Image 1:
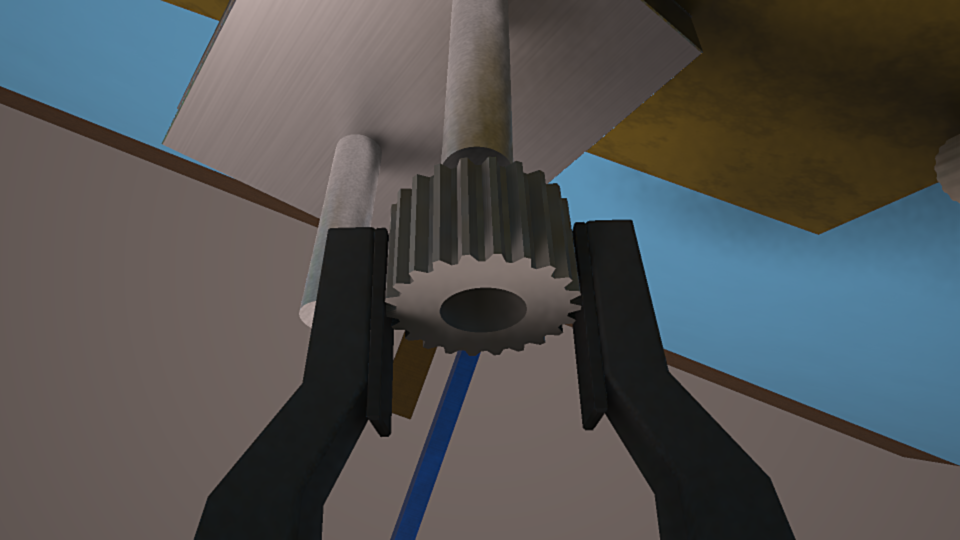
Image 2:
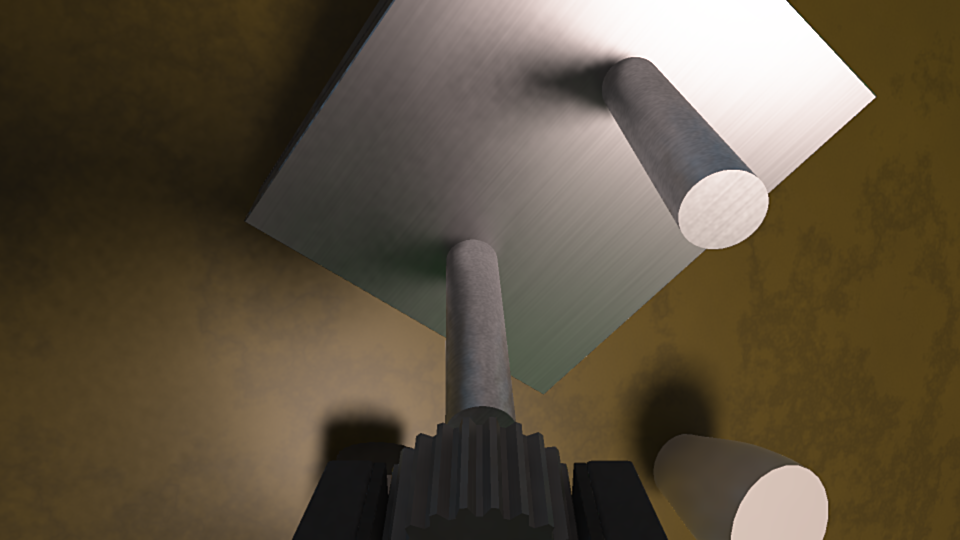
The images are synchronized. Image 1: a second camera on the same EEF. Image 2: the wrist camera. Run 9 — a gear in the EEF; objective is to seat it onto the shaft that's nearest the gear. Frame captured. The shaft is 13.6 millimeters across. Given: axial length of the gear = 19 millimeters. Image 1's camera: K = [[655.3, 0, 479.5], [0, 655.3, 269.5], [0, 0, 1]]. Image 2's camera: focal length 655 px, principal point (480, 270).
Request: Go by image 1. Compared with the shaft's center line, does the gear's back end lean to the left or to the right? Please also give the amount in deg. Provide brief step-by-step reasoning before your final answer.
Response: Leading end at (479, 219)
10 mm back along its center line: (481, 266)
If it were straight, that would be at (479, 264)
The difference has a component of 2.5 px to the right
At about 6.08 px/mm, that's 2.5 / 6.08 = 0.4 mm
Its back end leans asin(0.4 / 10) = 2° that way, so its leading end points to the left
Answer: 2° right
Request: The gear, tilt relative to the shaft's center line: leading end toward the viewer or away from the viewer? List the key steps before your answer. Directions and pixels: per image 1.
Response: If it were straight, the gear would be seen about 47° from end-on
It's seen about 51° from end-on
Its back end leans 51 - 47 = 4° away from the viewer, so its leading end points toward the viewer
Answer: toward
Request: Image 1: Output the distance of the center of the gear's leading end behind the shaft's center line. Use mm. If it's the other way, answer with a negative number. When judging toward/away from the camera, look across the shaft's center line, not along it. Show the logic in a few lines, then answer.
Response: Image 1: leading end at (479, 219), shaft at (477, 174)
Image 2: leading end at (480, 484), shaft at (481, 432)
Let g be the gap along the axis, d the offset away from image 1's camera, and s the offset to the right in image 1
s ≈ 0.6 mm
In image 1 it looks 7.7 mm out along the axis: 0.68 g + 0.73 d = 7.7
In image 2 it looks 8.9 mm out along the axis: 0.73 g - 0.68 d - 0.04 s = 8.9
Solving: g = 11.8 mm, d = -0.4 mm
Answer: -0.4
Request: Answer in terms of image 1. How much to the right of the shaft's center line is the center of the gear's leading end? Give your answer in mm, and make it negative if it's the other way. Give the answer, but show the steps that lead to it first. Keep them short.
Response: Leading end at (479, 219), shaft at (477, 174)
Gap along the axis ≈ 11.7 mm
Pushed straight on, it lands at (480, 173)
Its miss has a component of 3.4 px to the right
Scale that way ≈ 5.4 px/mm
Offset = 3.4 / 5.4 = 0.6 mm
Answer: +0.6
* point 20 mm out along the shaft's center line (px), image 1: (475, 257)
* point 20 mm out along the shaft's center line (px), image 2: (486, 524)
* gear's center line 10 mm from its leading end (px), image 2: (480, 532)
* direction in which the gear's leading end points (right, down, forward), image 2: [0.00, -0.48, 0.88]
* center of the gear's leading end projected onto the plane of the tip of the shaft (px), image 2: (477, 433)
